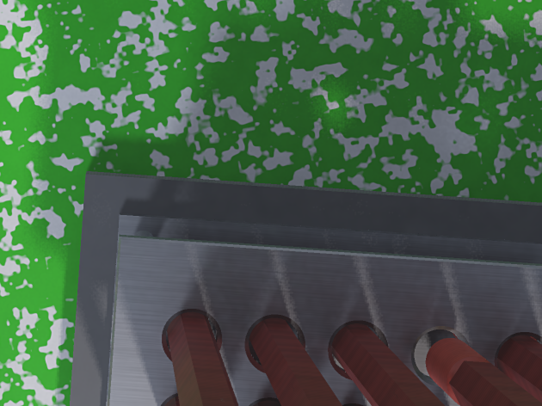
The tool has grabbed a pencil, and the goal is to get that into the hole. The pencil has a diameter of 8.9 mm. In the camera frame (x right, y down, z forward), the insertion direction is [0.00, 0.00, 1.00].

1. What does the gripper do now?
It's lined up and straight, so slide it straight in.
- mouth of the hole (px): (441, 356)
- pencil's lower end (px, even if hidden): (448, 360)
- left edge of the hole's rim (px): (415, 356)
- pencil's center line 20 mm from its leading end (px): (492, 399)
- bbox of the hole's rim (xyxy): [415, 330, 467, 381]
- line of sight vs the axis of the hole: 25 degrees
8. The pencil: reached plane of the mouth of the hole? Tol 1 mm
no
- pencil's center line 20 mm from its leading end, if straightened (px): (492, 399)
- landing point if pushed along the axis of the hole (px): (441, 354)
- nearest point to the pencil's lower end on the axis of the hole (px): (448, 362)
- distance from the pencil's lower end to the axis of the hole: 0.3 mm
